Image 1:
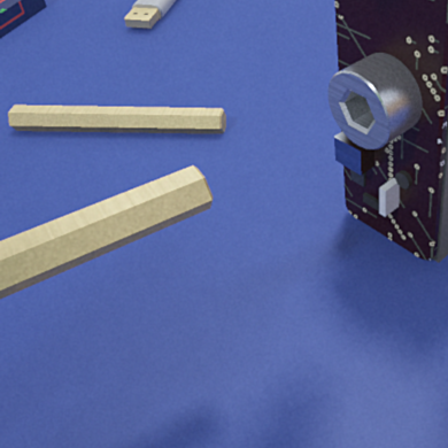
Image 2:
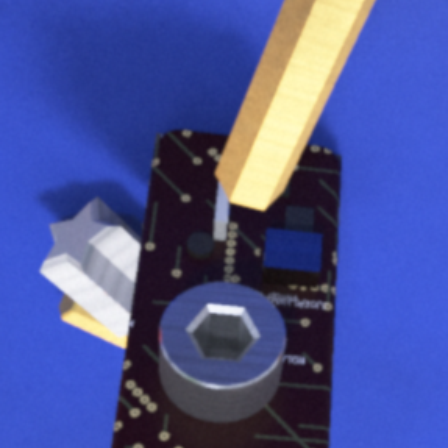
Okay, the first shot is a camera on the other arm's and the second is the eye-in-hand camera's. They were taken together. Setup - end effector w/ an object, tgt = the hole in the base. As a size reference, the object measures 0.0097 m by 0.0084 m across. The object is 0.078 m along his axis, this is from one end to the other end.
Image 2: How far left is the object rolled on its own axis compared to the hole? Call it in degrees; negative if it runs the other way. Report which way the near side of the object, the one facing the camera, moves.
1
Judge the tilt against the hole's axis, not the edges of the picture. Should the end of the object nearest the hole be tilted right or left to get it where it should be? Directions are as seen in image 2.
right
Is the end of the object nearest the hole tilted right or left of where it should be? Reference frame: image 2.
left
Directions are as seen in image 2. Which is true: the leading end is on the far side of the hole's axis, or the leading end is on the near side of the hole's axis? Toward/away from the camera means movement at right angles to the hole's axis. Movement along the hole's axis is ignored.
Near side
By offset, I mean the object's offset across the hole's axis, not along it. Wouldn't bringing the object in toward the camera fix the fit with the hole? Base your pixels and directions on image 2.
No
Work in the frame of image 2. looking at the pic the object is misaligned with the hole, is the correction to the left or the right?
to the left
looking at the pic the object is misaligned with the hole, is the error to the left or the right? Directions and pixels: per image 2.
to the right
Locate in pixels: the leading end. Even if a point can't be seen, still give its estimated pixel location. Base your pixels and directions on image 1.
(204, 186)
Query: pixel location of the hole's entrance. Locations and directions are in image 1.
(356, 111)
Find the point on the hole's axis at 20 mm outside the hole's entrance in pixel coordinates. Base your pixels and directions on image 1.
(296, 147)
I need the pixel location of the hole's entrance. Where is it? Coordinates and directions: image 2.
(223, 332)
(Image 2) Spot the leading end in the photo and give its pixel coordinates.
(248, 184)
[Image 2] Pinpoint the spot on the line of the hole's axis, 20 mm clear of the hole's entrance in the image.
(227, 266)
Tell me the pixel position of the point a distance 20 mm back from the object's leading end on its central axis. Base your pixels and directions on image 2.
(289, 90)
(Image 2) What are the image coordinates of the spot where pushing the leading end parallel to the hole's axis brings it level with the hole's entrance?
(234, 344)
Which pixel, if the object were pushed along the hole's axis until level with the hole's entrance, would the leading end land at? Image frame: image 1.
(350, 101)
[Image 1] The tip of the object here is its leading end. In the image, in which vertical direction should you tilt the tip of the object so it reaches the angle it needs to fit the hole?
Up
